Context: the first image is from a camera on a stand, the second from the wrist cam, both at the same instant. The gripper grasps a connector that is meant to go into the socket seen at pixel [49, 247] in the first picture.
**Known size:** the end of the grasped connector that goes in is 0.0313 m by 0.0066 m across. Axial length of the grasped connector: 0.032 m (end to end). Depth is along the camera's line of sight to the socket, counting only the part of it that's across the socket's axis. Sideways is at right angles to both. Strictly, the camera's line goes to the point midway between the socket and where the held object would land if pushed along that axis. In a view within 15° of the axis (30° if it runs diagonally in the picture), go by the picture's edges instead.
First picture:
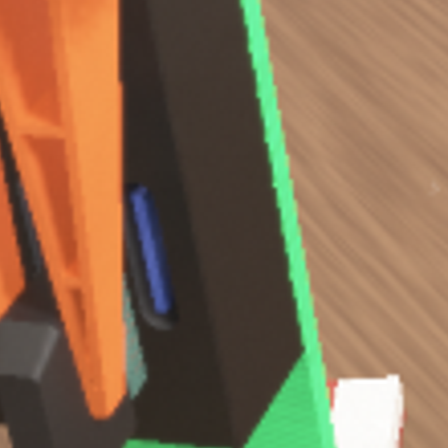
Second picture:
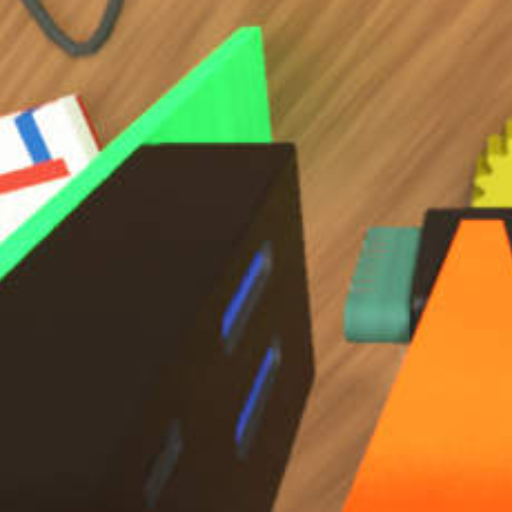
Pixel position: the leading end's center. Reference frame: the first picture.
(115, 313)
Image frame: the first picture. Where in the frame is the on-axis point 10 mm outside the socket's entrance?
(23, 280)
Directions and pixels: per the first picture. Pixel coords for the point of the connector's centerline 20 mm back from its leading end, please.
(62, 386)
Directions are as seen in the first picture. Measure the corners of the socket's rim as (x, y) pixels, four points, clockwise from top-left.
(13, 172), (51, 176), (85, 320), (48, 316)
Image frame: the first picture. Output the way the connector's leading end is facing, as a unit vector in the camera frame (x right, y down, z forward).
[0.20, -0.50, 0.84]
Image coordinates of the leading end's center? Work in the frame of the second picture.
(358, 280)
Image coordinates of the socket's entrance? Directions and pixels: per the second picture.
(260, 392)
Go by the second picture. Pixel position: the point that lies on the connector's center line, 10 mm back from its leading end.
(421, 280)
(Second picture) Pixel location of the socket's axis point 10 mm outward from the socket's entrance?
(319, 392)
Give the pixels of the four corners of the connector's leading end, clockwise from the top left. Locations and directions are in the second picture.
(369, 222), (371, 257), (345, 350), (342, 309)
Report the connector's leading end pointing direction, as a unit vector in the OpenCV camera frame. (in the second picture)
[-1.00, 0.00, 0.07]
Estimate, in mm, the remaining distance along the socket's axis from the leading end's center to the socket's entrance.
18 mm
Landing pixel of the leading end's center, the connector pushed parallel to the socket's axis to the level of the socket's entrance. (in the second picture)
(246, 280)
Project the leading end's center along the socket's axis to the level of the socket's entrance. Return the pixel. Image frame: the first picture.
(160, 253)
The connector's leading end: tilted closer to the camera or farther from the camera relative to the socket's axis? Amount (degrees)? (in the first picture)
0°
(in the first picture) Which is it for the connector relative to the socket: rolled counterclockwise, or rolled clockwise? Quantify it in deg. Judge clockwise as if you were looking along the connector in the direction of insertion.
0°
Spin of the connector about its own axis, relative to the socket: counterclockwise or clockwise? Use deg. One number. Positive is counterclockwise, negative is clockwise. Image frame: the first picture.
0
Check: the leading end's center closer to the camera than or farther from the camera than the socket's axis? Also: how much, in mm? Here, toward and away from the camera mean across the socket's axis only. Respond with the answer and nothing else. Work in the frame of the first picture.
15 mm closer
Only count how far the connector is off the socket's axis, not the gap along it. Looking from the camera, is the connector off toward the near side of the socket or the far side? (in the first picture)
Near side
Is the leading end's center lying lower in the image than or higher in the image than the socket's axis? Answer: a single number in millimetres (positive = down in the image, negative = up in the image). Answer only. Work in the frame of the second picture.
-18
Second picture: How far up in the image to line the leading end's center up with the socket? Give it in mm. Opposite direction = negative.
-18
